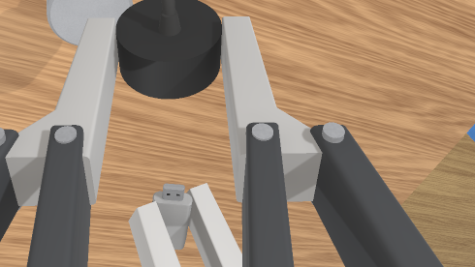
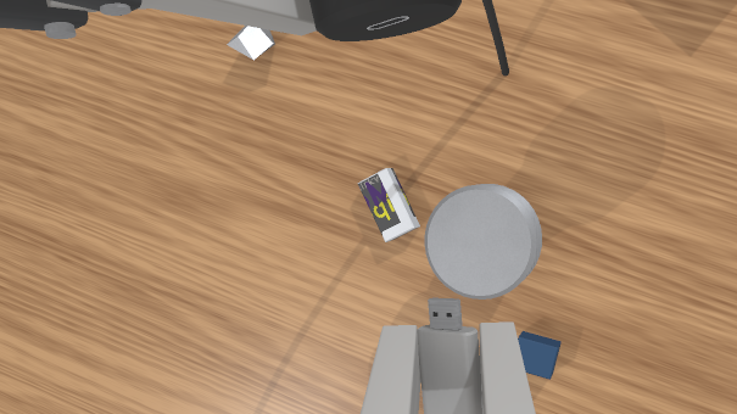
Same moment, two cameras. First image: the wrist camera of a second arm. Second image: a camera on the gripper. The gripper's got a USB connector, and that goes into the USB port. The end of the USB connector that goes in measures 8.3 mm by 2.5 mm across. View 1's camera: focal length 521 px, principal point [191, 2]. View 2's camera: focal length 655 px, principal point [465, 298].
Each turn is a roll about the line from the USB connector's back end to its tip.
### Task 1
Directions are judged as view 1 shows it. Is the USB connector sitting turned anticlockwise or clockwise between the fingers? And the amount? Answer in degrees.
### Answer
clockwise, 29°
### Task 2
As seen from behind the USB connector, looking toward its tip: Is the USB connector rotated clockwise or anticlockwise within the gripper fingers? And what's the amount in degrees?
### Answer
anticlockwise, 29°
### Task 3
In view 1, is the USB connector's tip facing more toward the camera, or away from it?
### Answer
toward
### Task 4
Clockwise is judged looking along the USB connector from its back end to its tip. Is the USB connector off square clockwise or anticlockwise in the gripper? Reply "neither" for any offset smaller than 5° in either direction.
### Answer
anticlockwise
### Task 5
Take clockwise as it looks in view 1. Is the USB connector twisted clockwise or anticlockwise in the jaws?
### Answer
clockwise
